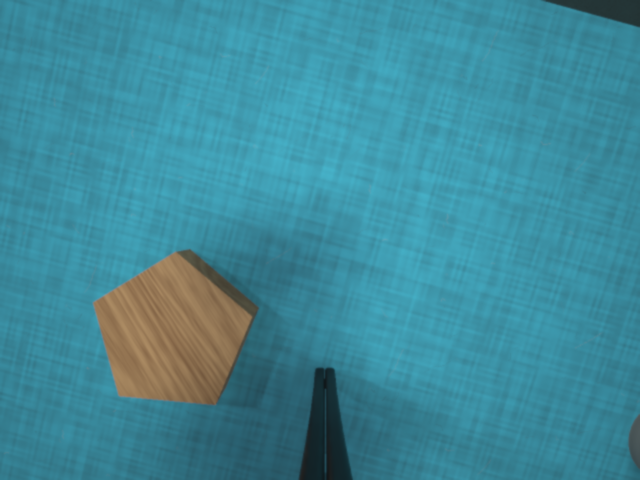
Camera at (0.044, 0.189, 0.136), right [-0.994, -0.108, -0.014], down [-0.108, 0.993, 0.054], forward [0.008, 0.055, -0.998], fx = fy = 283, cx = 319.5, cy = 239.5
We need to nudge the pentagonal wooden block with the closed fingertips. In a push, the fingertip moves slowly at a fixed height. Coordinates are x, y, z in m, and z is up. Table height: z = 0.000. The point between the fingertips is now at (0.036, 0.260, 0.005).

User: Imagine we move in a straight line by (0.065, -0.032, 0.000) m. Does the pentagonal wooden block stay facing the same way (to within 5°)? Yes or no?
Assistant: No

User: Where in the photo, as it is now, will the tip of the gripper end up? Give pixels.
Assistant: (194, 294)

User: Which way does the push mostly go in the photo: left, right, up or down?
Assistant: left

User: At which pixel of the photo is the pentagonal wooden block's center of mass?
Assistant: (178, 329)

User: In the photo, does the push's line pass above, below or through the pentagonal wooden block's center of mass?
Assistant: Above it

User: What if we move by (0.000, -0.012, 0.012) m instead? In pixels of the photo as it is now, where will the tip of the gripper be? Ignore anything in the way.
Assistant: (328, 361)
